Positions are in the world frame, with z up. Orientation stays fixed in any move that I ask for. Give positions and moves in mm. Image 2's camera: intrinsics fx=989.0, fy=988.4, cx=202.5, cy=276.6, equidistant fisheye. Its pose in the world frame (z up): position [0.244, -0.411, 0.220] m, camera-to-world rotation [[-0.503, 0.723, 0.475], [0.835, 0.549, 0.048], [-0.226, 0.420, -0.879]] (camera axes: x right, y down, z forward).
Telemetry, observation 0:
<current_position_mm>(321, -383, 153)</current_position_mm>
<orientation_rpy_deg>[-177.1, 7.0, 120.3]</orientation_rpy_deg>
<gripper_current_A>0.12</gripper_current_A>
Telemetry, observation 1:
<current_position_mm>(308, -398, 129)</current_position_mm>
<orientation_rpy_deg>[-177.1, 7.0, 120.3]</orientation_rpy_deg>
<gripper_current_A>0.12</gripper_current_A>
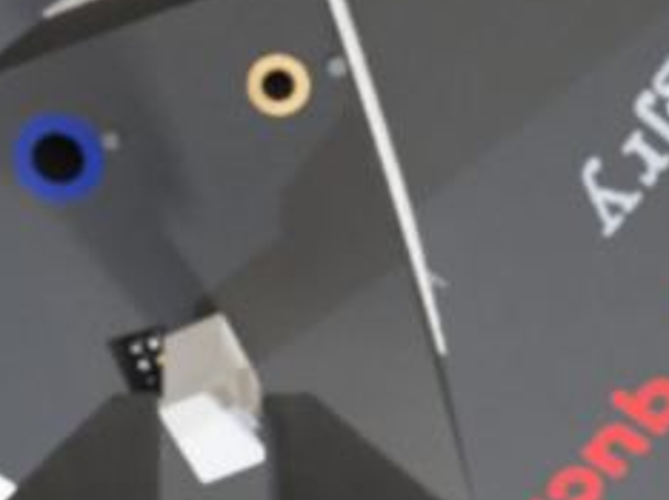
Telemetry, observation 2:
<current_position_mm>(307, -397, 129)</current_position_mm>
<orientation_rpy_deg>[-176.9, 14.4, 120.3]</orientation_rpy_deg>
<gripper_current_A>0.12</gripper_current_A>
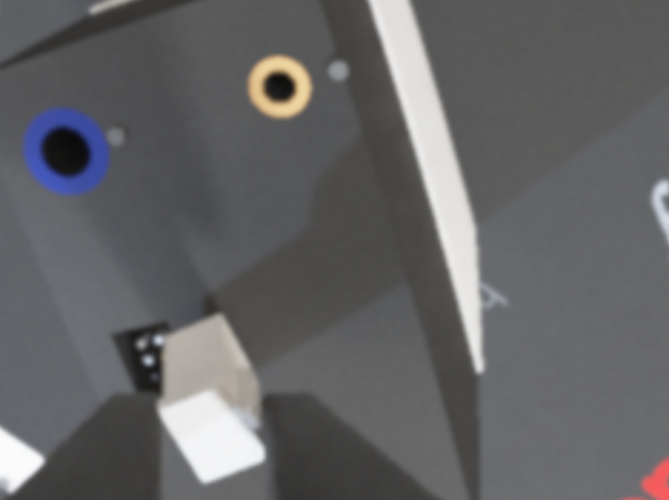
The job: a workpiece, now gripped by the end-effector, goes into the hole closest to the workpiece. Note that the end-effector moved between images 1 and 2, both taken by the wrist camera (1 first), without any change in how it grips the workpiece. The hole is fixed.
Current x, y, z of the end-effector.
(307, -397, 129)
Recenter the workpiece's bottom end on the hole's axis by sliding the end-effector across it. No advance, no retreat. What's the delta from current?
(7, -5, 0)
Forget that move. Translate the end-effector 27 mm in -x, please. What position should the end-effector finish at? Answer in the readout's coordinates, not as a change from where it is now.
(280, -397, 129)
